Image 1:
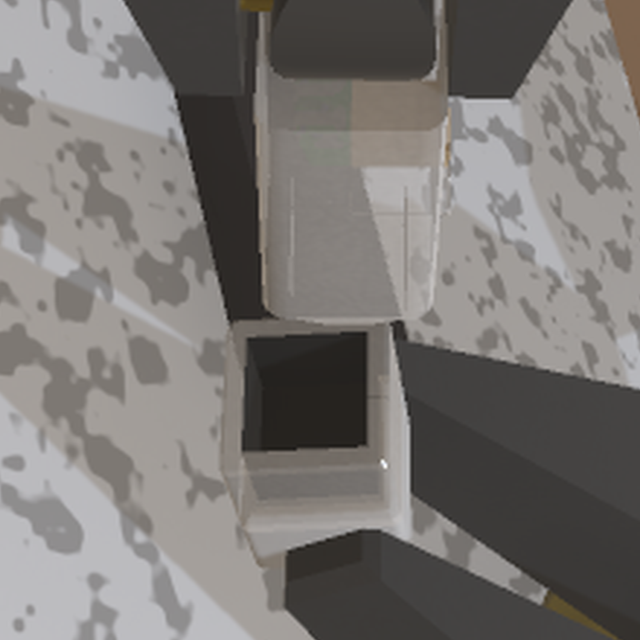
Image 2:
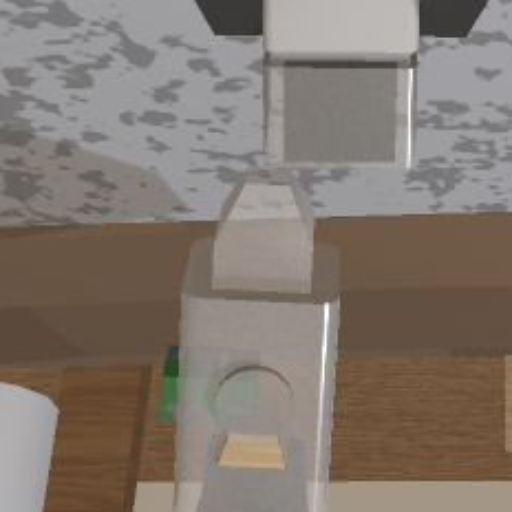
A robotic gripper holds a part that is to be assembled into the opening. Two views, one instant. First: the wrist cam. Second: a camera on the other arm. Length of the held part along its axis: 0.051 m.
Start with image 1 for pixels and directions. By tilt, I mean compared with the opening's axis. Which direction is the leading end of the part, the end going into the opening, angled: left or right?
left
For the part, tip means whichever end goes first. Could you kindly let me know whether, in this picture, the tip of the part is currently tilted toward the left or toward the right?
The tip is tilted toward the left.
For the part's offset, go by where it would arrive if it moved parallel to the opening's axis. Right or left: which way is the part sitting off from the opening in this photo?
right
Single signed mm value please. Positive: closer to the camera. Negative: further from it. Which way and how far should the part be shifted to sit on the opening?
6.2
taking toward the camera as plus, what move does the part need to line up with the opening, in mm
+6.2 mm
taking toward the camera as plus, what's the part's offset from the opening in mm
-6.2 mm
